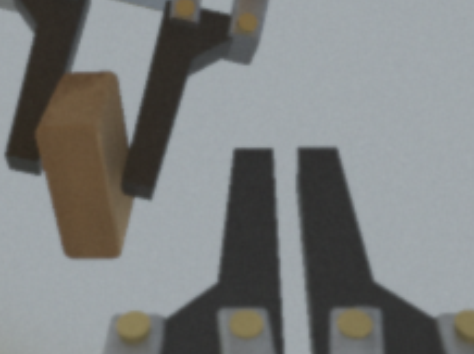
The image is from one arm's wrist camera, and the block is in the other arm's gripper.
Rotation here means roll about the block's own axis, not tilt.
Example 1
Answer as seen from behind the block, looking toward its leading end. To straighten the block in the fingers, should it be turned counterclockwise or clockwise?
counterclockwise
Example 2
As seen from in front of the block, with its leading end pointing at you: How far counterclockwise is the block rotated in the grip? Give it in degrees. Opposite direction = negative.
+17
